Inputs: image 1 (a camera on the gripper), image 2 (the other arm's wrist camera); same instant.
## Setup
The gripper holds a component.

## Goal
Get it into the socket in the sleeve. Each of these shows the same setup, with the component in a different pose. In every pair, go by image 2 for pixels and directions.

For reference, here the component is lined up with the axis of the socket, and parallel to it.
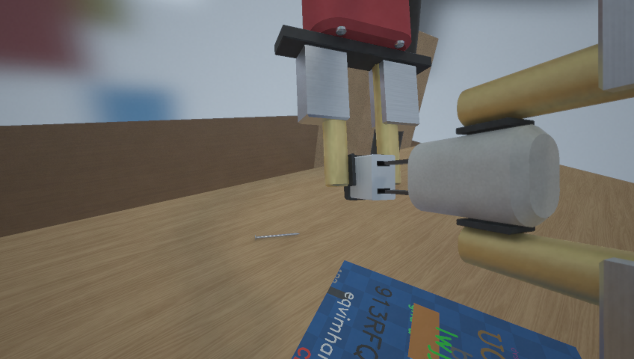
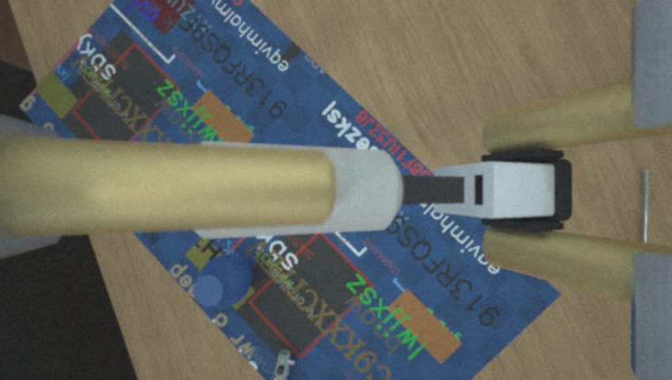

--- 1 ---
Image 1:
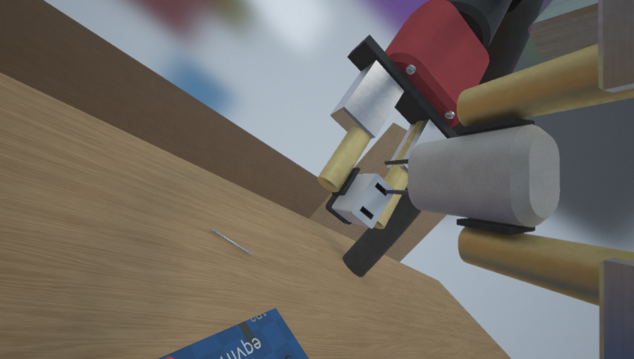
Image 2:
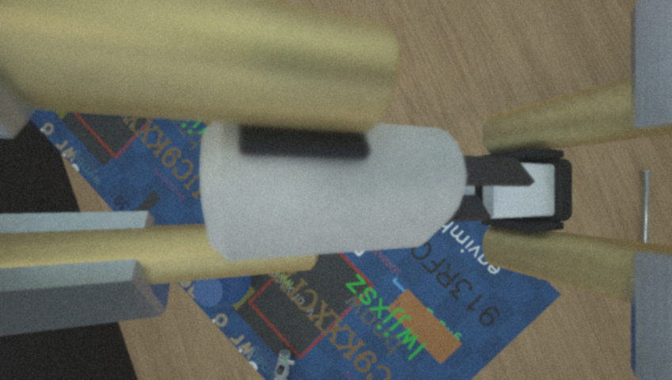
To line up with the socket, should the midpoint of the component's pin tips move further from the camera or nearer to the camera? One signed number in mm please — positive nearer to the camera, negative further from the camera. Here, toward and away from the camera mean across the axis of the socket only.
-13
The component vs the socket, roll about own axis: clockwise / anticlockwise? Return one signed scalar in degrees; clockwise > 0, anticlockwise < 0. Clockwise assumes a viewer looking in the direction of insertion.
-38
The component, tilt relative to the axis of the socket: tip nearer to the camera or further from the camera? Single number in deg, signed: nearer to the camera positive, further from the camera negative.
0
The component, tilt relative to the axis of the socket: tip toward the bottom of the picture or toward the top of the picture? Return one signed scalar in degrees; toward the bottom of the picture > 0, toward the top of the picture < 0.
0
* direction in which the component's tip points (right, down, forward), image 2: [0.95, 0.00, 0.31]
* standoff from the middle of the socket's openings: 0 mm
